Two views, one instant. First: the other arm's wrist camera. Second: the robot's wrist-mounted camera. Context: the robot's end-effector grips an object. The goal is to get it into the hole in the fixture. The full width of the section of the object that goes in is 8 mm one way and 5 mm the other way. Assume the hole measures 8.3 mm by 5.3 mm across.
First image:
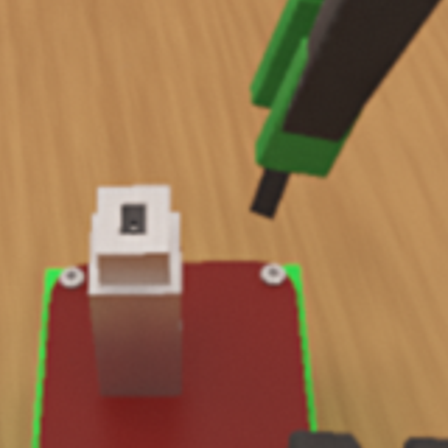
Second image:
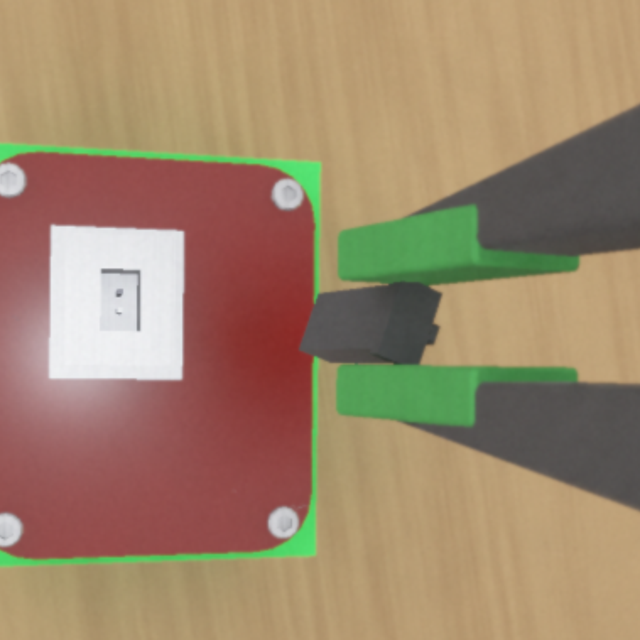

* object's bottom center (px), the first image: (266, 203)
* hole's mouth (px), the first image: (133, 219)
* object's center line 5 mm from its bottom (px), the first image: (272, 185)
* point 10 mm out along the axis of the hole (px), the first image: (131, 185)
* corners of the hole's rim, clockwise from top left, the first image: (120, 203), (146, 203), (146, 234), (119, 235)
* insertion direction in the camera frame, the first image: [0.04, 0.66, 0.75]
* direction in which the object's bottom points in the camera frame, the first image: [-0.16, 0.66, 0.74]
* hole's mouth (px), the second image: (120, 300)
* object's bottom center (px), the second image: (323, 328)
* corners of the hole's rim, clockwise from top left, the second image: (100, 268), (141, 269), (140, 331), (99, 330)
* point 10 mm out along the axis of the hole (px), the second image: (124, 296)
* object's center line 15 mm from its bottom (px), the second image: (375, 325)
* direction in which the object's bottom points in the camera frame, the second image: [-0.44, -0.01, 0.90]
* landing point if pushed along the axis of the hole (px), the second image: (310, 329)
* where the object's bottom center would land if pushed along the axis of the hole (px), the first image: (264, 230)
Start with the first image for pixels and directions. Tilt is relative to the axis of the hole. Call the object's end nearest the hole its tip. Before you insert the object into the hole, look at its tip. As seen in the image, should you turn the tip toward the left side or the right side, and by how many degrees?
The right side, 11 degrees
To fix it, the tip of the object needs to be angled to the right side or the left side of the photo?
It needs to be angled to the right side.
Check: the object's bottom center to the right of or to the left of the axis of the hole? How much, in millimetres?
right, 26.1 mm
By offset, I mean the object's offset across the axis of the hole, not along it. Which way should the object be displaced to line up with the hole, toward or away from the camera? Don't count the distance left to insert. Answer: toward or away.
away
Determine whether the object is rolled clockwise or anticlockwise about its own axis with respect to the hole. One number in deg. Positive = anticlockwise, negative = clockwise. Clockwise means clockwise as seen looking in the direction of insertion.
-20
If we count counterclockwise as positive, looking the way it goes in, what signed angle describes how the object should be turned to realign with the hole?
20°
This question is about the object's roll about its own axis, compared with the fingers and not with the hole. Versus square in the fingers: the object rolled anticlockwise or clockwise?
clockwise
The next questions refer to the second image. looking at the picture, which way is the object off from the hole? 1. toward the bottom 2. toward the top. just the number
1
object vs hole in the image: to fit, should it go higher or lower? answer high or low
high
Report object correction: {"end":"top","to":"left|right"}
{"end":"top","to":"left"}
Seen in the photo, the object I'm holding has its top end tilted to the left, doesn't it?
No
